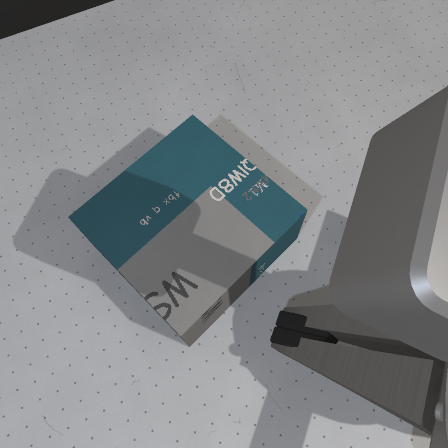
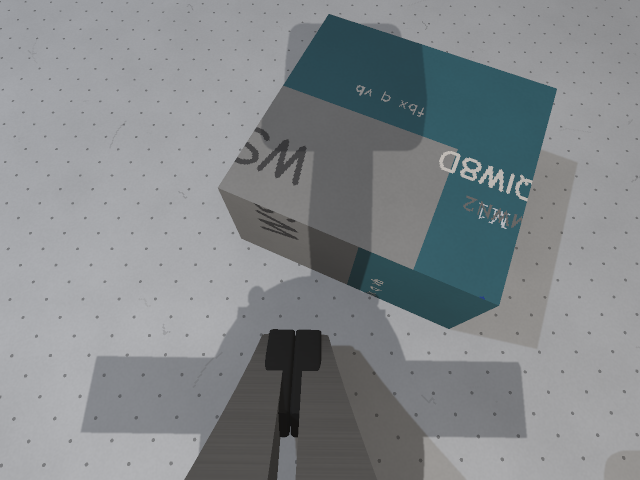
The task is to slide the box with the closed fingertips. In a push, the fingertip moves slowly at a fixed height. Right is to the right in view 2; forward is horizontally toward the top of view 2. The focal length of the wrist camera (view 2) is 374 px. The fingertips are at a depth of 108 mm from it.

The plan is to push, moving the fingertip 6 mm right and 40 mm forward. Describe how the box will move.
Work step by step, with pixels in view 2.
The push goes from [295, 341] to [316, 215].
In view 2, it goes mostly up.
The center of mass is at [387, 169]. Projected to the push's height, it's at [384, 178].
The push's line passes left of the center of mass.
Pushing up, left of the center of mass, turns it clockwise.
Answer: It slides, and turns clockwise by about 10° (seen from above).
